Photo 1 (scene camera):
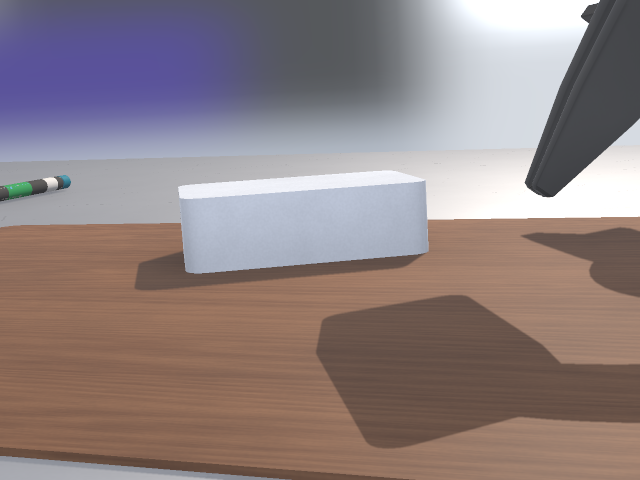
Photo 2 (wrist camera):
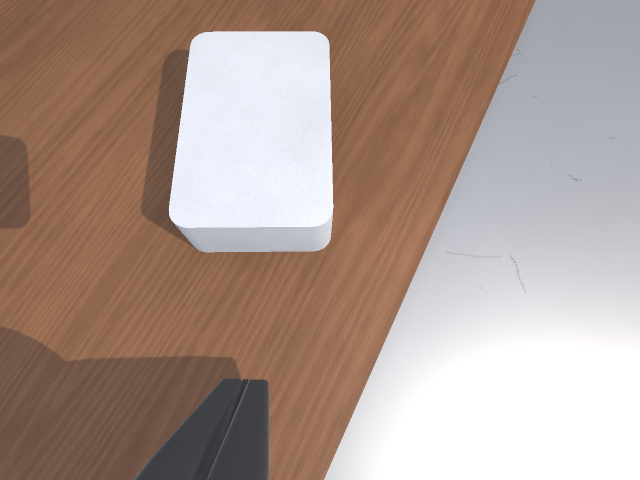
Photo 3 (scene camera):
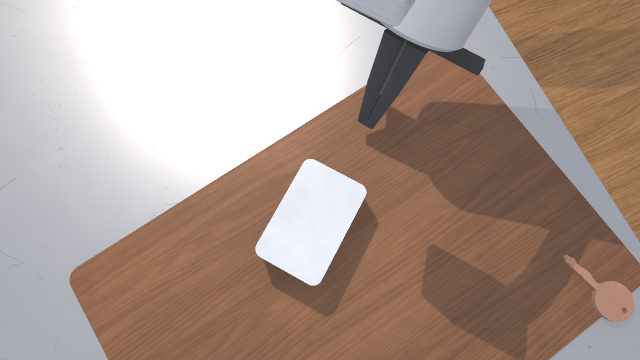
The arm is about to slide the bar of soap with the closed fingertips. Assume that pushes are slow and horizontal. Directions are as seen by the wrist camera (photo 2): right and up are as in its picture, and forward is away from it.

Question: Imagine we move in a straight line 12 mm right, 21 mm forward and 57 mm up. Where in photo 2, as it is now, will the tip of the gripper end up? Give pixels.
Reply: (292, 193)

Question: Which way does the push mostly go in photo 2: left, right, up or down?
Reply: up

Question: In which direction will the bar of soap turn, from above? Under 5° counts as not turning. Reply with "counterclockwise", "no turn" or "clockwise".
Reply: counterclockwise

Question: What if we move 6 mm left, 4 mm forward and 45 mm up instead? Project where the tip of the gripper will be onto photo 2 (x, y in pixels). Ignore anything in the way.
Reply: (228, 228)

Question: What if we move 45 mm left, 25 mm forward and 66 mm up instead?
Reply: (126, 169)

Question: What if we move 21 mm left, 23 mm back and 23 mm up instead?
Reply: (135, 323)

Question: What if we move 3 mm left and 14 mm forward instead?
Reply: (243, 374)
